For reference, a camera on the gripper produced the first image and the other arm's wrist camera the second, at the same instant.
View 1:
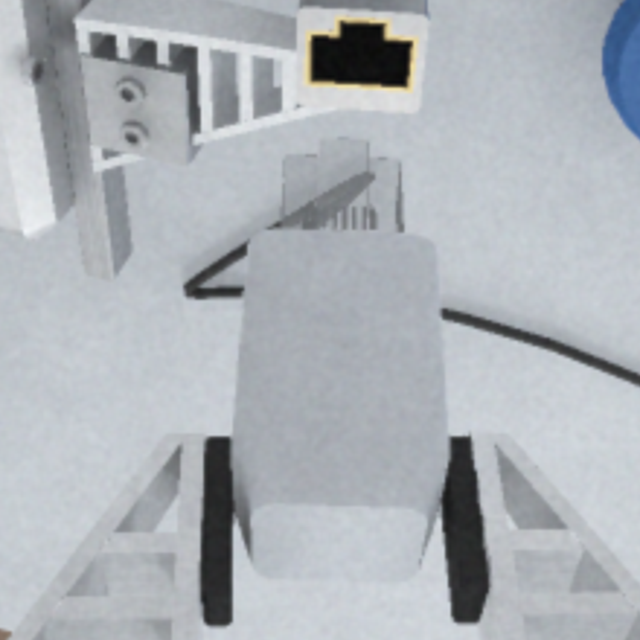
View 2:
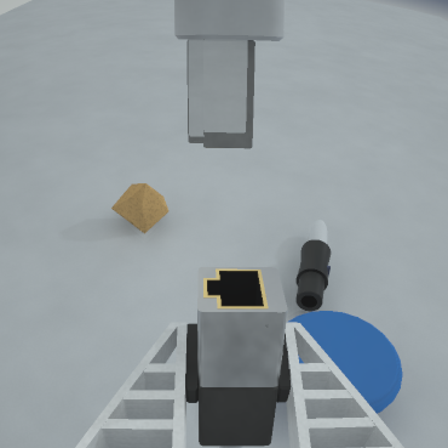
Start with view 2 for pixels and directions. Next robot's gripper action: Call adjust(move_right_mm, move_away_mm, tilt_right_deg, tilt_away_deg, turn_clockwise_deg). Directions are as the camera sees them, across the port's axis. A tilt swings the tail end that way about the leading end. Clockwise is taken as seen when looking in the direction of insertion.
adjust(2.9, 1.7, 0, -2, 0)

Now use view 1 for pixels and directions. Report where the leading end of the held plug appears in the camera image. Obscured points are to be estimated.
(341, 179)

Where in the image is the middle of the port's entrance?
(360, 61)

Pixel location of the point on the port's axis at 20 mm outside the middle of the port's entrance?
(356, 164)

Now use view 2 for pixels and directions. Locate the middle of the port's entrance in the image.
(240, 287)

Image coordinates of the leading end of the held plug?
(226, 139)

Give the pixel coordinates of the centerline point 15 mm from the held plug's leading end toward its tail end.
(227, 38)

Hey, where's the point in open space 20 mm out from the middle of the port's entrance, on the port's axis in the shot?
(244, 176)

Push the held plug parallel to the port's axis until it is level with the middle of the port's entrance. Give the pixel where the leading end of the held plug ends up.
(223, 292)

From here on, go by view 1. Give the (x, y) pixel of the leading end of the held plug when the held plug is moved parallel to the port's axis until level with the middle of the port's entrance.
(348, 40)

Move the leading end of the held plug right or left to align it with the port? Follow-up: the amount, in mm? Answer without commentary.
Right, 1.5 mm

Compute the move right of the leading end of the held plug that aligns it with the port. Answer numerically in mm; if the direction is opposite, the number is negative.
+1.5
